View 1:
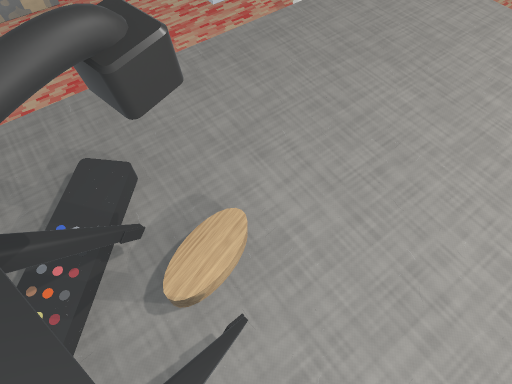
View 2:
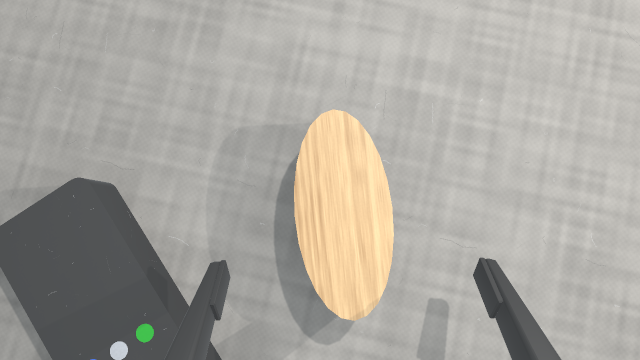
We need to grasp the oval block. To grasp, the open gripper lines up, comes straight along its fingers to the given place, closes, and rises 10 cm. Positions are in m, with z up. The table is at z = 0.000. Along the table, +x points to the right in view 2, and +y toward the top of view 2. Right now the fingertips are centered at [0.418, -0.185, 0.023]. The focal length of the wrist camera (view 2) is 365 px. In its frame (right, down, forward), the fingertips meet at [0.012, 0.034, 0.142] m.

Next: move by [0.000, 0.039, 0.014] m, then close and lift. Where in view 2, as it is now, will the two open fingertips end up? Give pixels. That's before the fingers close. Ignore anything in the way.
[220, 164] and [485, 160]

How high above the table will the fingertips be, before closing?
0.037 m

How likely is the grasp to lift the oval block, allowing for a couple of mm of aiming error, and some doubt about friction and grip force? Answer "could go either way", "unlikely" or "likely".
unlikely
